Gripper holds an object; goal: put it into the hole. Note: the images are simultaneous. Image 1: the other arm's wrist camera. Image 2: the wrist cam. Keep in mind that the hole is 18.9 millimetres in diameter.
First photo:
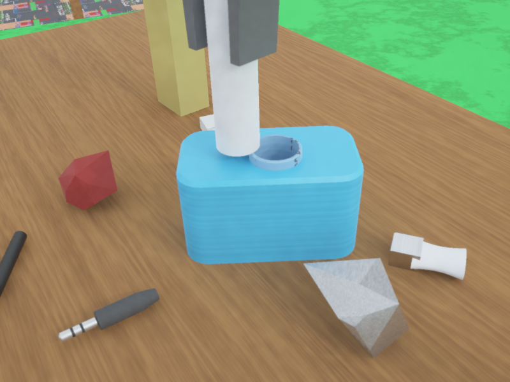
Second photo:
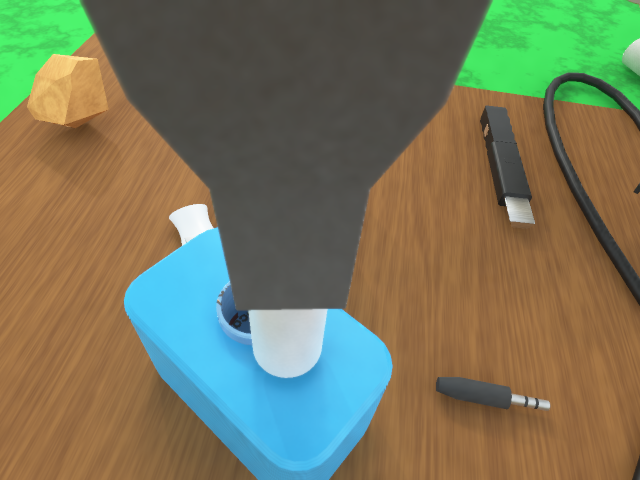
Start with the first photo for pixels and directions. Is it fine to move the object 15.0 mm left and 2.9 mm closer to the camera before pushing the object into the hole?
Not yet. That move goes the wrong way. Shift the object 15.0 mm right and 2.9 mm closer to the camera. Then push it straight in.
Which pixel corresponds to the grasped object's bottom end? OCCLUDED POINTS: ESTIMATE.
(238, 144)
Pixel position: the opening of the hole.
(275, 147)
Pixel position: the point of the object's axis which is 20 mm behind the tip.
(235, 99)
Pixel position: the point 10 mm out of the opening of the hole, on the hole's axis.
(275, 125)
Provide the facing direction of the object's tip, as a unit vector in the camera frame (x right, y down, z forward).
[0.03, 0.80, 0.59]
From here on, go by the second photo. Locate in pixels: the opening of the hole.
(256, 302)
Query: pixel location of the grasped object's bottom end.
(287, 344)
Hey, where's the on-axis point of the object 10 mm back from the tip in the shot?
(287, 325)
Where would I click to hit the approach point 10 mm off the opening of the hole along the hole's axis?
(254, 282)
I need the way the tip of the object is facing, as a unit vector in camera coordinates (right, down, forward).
[-0.06, 0.63, 0.77]
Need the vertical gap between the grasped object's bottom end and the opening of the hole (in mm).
0.2
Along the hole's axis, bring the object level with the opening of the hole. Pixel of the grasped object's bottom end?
(287, 344)
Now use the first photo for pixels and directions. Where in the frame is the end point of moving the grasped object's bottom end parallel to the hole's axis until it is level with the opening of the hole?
(238, 145)
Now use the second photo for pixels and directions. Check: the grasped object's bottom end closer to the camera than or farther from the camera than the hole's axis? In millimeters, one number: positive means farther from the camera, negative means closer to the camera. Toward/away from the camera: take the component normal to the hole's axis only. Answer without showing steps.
-13.1
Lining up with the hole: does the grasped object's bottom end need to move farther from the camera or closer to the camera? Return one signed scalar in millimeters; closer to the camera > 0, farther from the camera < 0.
-13.1
